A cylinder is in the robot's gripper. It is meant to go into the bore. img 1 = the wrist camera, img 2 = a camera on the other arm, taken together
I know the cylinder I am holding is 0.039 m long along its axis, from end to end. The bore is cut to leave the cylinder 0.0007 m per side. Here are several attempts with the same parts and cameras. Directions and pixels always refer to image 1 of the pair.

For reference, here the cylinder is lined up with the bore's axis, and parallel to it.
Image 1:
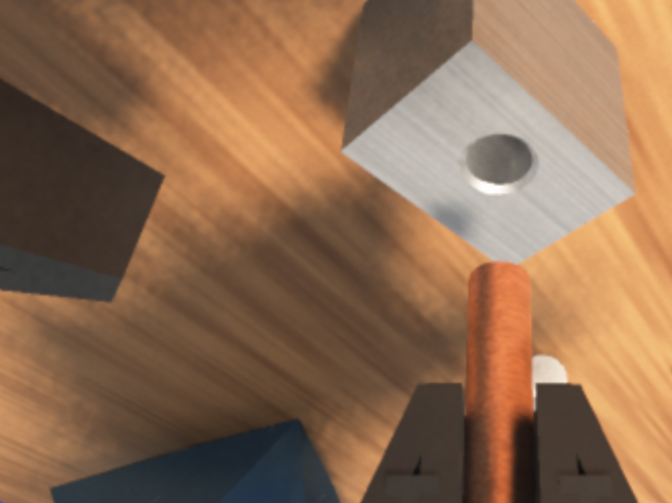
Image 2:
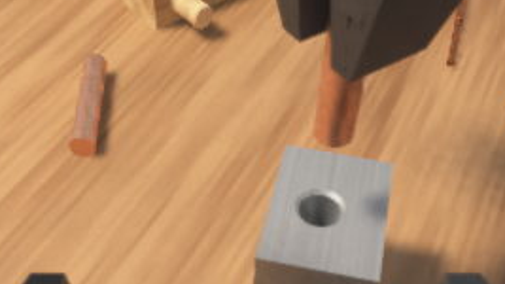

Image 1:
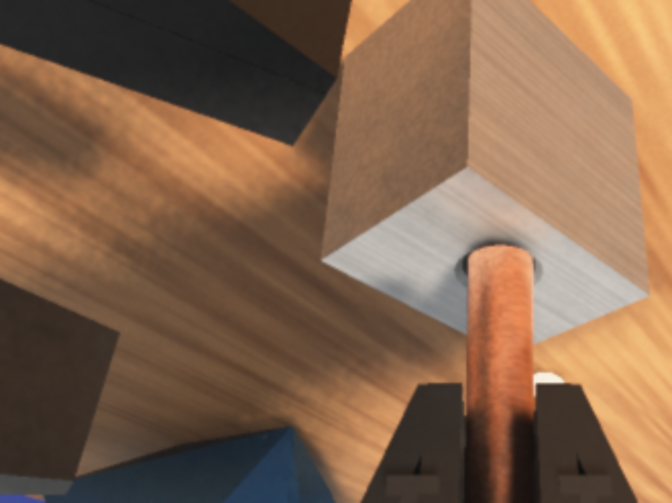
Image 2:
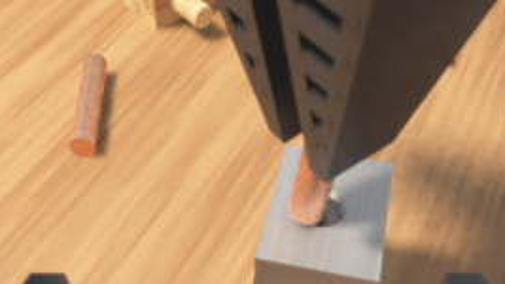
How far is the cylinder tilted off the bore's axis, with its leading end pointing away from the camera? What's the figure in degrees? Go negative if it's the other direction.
-7.6
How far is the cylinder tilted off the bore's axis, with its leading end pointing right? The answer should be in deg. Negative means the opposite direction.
0.2
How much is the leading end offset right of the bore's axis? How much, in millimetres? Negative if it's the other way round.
0.2
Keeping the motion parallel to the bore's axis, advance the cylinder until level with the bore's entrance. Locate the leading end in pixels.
(500, 253)

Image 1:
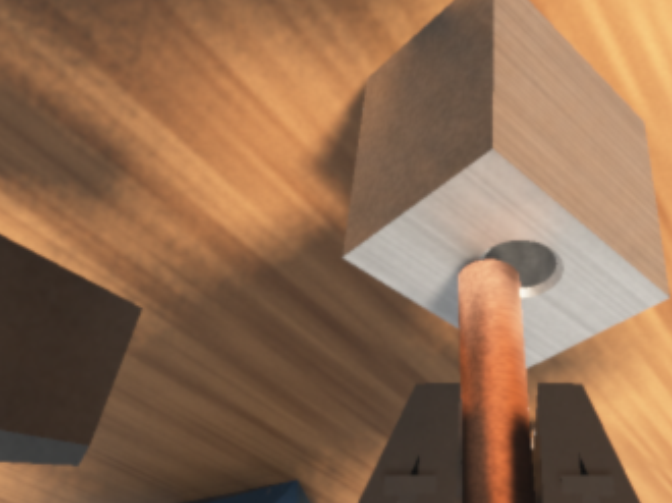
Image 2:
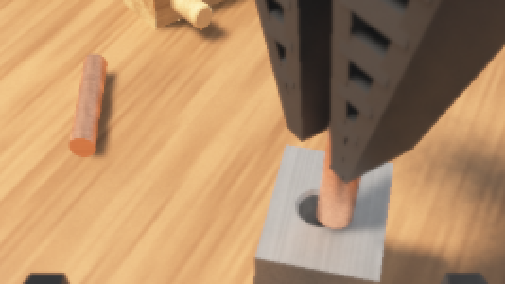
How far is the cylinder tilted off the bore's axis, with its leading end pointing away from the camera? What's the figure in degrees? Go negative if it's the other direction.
-1.1
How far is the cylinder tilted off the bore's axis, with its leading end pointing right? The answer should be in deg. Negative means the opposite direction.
-2.5
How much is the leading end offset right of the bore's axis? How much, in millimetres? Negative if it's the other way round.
-3.7
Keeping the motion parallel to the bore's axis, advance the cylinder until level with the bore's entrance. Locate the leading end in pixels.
(488, 273)

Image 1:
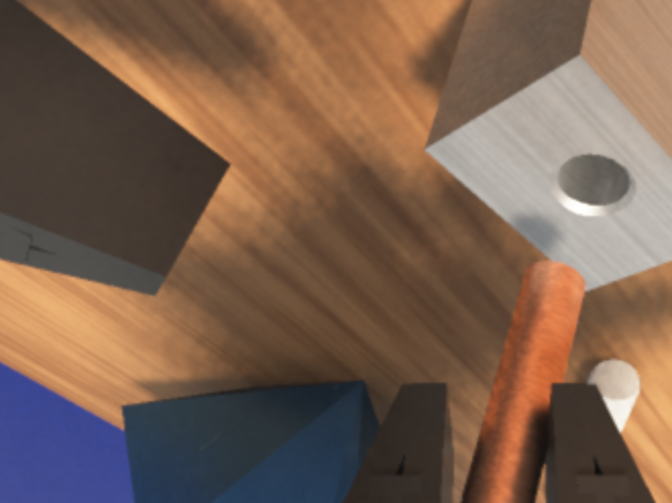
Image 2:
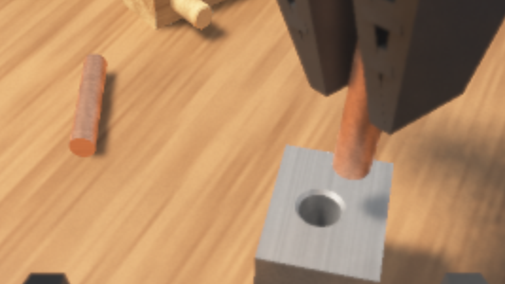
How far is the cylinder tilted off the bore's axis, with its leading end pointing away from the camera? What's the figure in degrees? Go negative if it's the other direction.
1.3
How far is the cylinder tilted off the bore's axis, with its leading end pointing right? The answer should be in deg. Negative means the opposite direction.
2.8
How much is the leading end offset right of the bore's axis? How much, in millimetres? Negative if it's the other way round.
-2.3
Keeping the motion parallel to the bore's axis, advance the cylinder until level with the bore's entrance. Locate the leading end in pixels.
(569, 204)
